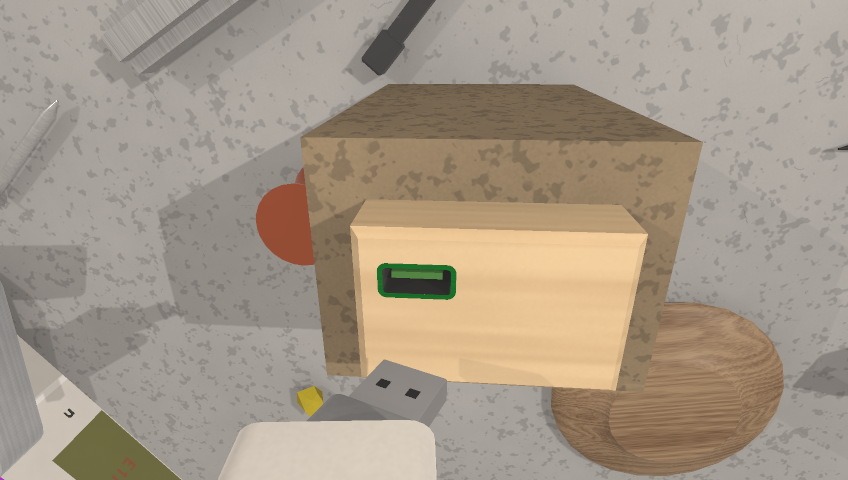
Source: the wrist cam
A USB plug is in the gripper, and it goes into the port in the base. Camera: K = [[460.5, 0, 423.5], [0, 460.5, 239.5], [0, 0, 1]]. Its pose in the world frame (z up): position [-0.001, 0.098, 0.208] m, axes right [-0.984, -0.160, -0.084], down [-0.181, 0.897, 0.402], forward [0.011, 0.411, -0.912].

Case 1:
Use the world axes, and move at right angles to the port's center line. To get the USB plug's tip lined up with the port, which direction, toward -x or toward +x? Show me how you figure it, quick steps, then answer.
Move to the right ≈ -2.7 mm, along [-1.00, -0.01, 0.00]
Move away from the viewer ≈ -10.7 mm, along [-0.01, 1.00, 0.00]
x: -2.7 × -1.0 + -10.7 × -0.01 = 2.8 mm
So: +x
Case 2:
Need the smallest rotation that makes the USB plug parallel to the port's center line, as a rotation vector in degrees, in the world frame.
[2, -22, 0]
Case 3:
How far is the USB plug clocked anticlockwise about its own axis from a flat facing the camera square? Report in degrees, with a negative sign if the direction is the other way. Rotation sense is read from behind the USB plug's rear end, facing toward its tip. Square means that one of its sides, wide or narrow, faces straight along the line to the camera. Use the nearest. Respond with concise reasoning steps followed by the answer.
Across its tip, its midline runs from (384, 368) to (447, 389)
Square to the camera, that would run from (387, 355) to (442, 402)
So it's rolled about 30° anticlockwise
So: 30
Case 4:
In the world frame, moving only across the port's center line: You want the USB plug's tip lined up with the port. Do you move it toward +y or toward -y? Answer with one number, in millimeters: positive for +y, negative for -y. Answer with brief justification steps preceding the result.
Move to the right ≈ -2.7 mm, along [-1.00, -0.01, 0.00]
Move away from the viewer ≈ -10.7 mm, along [-0.01, 1.00, 0.00]
y: -2.7 × -0.01 + -10.7 × 1.0 = -10.7 mm
So: -10.7
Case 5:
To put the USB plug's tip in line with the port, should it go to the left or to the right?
left
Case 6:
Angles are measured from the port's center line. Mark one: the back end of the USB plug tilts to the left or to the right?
left
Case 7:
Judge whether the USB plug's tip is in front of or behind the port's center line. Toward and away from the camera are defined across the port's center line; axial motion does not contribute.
behind
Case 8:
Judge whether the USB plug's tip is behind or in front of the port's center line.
behind
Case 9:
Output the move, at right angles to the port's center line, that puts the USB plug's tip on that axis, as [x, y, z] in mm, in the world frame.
[2.8, -10.7, 0.0]
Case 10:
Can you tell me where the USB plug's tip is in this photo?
(414, 378)
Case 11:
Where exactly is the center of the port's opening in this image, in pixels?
(416, 281)
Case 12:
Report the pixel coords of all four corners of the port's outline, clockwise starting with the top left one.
(381, 267), (451, 270), (450, 295), (383, 292)
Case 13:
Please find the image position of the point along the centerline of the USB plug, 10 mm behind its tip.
(384, 417)
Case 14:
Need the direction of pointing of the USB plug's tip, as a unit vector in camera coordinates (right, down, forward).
[0.45, -0.33, 0.83]
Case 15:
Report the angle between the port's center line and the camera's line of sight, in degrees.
30
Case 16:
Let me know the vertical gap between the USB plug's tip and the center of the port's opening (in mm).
13.8
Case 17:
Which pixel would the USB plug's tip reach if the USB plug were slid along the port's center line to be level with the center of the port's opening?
(422, 331)
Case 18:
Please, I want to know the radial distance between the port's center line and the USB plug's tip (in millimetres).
11.0
